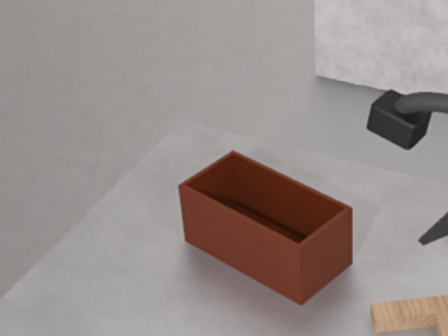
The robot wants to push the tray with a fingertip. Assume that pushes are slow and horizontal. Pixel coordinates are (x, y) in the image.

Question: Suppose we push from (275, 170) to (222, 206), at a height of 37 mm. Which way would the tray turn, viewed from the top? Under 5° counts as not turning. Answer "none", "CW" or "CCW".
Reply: CCW
